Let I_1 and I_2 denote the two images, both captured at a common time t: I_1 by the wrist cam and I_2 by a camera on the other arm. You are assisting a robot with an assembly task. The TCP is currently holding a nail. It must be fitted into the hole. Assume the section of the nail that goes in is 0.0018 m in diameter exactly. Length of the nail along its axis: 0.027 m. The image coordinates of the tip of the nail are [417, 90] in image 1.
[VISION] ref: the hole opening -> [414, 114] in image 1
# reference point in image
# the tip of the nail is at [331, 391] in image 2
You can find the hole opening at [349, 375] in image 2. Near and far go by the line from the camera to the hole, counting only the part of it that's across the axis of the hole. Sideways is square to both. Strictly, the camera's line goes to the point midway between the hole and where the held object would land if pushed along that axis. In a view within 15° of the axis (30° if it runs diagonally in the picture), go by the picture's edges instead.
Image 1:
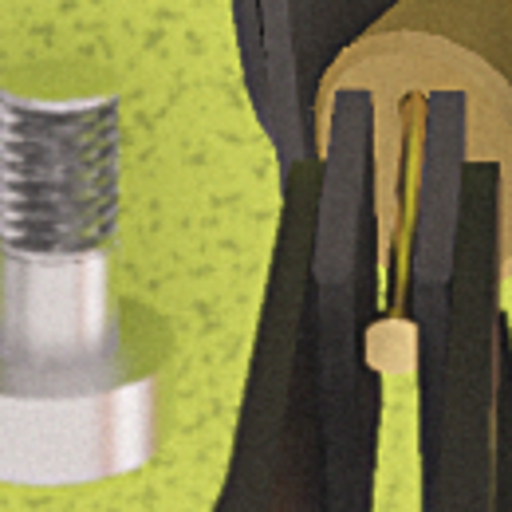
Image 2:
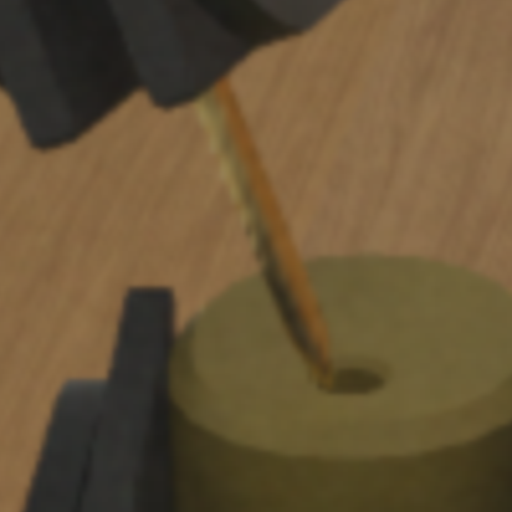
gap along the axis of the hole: 0.2 mm
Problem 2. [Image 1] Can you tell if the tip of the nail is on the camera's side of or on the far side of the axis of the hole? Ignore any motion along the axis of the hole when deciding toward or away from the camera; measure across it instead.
camera's side
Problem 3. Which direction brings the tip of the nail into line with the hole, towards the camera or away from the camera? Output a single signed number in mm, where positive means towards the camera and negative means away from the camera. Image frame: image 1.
-1.8
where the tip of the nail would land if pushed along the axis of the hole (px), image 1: [419, 88]
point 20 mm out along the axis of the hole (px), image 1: [271, 252]
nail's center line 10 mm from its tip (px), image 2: [247, 182]
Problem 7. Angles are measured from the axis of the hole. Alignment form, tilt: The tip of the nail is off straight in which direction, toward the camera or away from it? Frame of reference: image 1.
The tip is off straight by 10° away from the camera.
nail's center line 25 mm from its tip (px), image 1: [396, 327]
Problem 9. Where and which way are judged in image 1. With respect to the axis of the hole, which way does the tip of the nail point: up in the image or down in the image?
up
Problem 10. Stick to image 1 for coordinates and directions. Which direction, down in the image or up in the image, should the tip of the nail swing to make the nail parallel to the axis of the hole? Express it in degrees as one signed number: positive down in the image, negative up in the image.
+22
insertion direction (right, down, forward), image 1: [0.40, -0.30, 0.87]
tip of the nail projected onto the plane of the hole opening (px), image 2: [331, 395]
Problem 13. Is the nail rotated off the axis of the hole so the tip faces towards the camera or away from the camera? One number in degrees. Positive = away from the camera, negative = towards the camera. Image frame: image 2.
-13
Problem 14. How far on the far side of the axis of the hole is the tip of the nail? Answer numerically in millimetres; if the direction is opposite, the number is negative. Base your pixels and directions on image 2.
-1.9
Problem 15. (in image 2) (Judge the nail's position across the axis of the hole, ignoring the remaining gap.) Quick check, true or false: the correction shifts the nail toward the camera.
False
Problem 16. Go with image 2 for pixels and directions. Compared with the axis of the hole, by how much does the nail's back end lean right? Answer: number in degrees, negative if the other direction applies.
-20
